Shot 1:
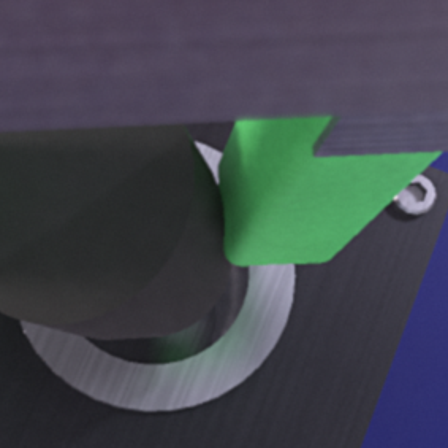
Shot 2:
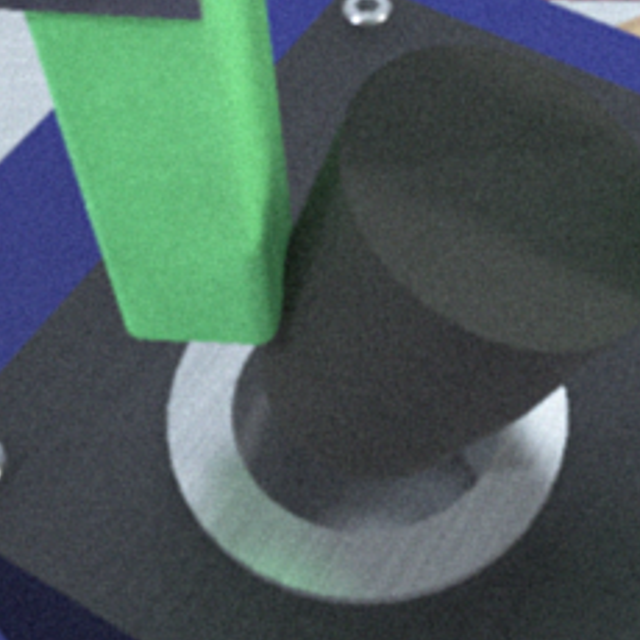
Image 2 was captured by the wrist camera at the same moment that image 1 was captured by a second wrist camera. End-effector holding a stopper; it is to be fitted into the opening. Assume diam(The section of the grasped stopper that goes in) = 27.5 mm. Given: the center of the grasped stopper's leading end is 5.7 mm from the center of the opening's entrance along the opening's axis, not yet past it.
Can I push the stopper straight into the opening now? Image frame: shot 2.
Not yet. Tilt the stopper's back end 21 degrees to the left and 3 degrees away from the viewer, pivoting on its bottom. Then push it straight in.
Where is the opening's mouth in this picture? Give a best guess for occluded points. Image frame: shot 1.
(150, 267)
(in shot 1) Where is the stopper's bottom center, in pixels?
(153, 257)
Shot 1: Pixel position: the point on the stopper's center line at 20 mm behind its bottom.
(104, 221)
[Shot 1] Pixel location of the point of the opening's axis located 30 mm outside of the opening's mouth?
(171, 204)
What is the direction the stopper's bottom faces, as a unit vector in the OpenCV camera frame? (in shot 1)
[0.42, 0.21, 0.88]
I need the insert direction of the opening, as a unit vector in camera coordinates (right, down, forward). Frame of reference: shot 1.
[0.05, 0.24, 0.97]
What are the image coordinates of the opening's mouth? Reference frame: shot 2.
(368, 403)
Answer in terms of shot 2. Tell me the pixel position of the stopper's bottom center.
(368, 375)
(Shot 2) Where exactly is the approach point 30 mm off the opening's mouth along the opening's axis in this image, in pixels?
(359, 230)
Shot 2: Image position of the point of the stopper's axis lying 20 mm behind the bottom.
(445, 274)
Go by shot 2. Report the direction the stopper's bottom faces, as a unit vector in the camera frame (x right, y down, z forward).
[-0.38, 0.55, 0.75]
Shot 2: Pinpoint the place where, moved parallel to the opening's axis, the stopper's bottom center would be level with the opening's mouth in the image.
(369, 403)
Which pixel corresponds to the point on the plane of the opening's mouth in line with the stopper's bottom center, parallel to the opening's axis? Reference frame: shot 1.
(150, 267)
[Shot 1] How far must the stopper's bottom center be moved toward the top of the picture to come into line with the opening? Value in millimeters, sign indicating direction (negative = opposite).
0.0
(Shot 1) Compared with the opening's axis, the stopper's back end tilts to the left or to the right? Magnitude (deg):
22 degrees left
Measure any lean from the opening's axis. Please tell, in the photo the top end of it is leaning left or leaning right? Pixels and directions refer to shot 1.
left
